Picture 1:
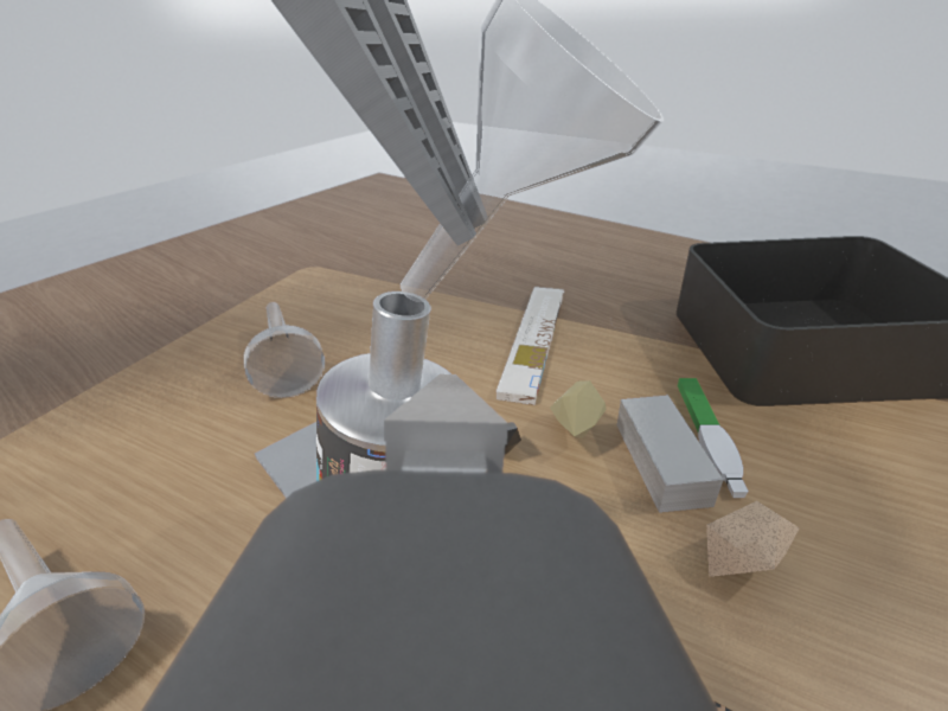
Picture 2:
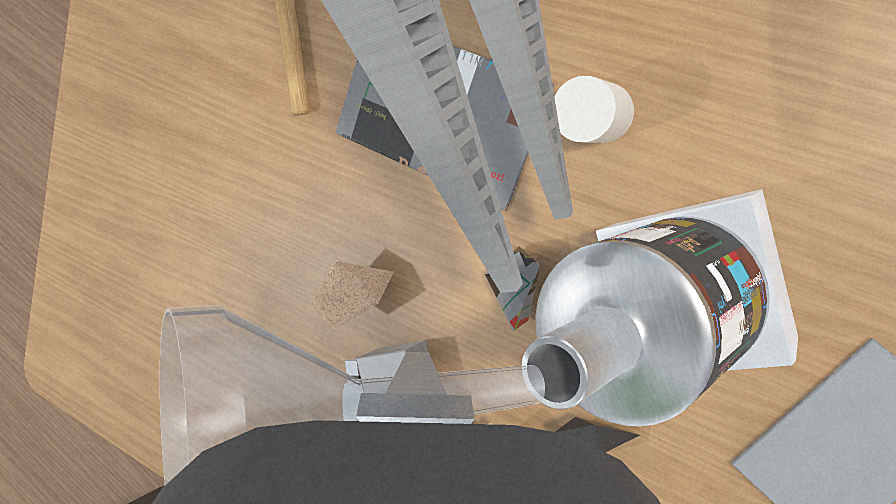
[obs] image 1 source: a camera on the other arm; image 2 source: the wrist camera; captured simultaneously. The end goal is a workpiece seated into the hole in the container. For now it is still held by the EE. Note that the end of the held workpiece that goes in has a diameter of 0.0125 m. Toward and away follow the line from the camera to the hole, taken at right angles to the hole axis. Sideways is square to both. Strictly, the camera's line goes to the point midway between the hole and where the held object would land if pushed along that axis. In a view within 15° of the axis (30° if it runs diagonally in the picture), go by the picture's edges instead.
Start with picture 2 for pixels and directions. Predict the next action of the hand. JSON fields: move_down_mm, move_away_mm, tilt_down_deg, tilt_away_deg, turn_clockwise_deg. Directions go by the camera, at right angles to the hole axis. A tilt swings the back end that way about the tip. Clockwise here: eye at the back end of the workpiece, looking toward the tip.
{"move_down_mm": 0.1, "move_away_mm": -3.5, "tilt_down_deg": 19, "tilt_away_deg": -19, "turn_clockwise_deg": 0}
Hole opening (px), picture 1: (402, 304)
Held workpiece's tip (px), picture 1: (413, 291)
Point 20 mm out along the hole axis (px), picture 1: (407, 250)
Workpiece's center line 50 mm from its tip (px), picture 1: (498, 175)
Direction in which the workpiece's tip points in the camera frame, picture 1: [-0.55, 0.60, 0.58]
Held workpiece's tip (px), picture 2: (534, 384)
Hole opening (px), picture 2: (552, 373)
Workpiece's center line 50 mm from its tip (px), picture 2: (349, 408)
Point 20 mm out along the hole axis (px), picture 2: (511, 398)
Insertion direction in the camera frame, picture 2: [0.61, -0.16, 0.78]
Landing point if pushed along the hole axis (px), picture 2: (543, 378)
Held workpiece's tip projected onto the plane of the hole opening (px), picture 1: (412, 303)
